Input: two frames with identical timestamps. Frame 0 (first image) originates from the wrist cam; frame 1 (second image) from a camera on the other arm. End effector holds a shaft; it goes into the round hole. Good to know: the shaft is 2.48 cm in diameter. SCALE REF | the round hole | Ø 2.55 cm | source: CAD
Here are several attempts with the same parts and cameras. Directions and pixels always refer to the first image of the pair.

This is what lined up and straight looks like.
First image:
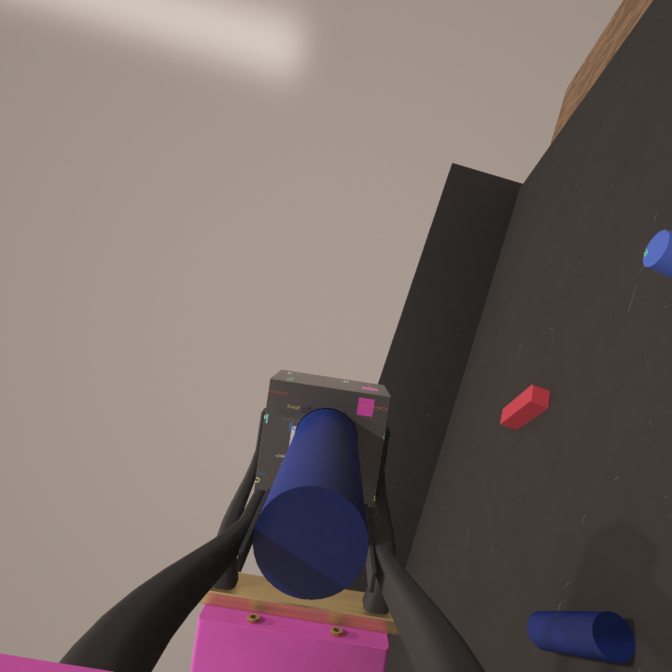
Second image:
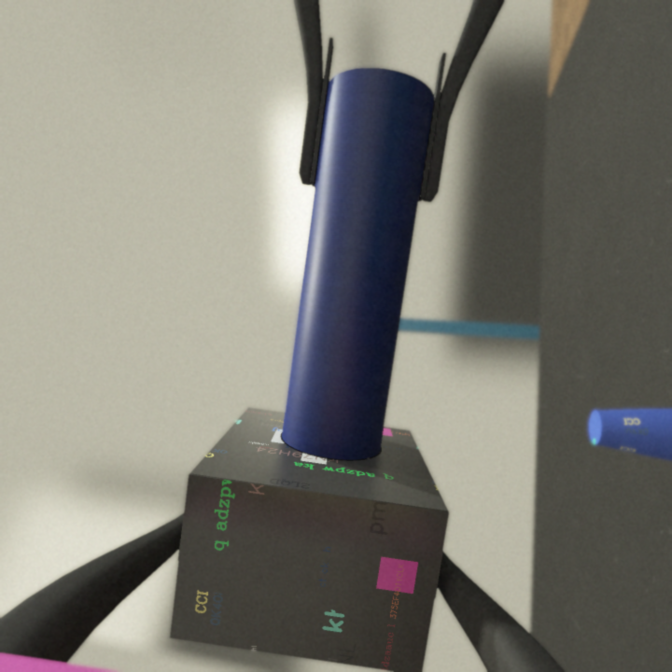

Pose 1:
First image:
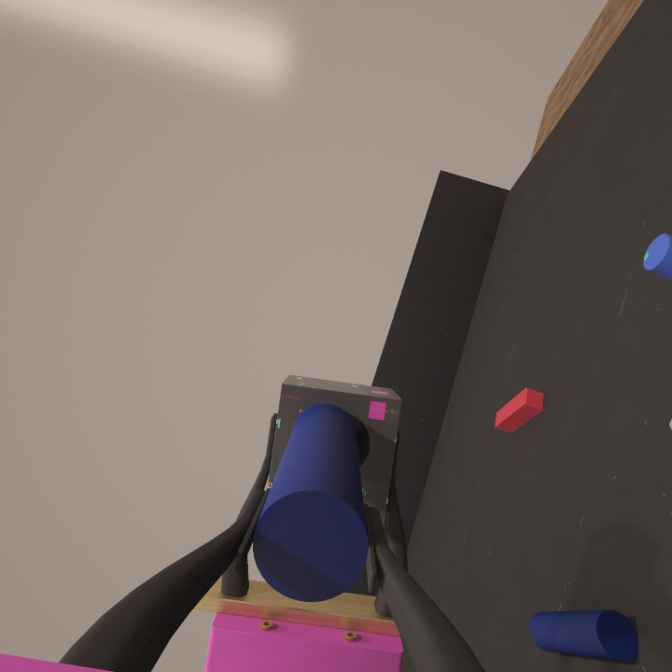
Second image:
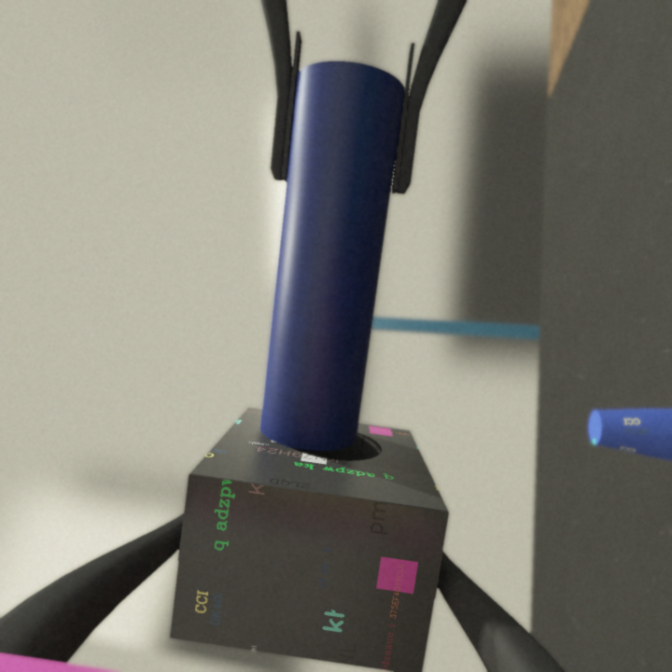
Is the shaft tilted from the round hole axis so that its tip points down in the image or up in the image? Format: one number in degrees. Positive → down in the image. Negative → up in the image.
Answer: -3
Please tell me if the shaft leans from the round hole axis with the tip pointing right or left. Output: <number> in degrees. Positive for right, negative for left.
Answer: 1
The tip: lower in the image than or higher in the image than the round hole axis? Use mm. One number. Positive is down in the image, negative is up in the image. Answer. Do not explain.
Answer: -3.9
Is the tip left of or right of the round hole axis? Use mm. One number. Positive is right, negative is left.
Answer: -5.5
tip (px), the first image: (324, 434)
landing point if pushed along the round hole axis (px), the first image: (324, 433)
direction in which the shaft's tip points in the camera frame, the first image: [0.01, -0.07, 1.00]
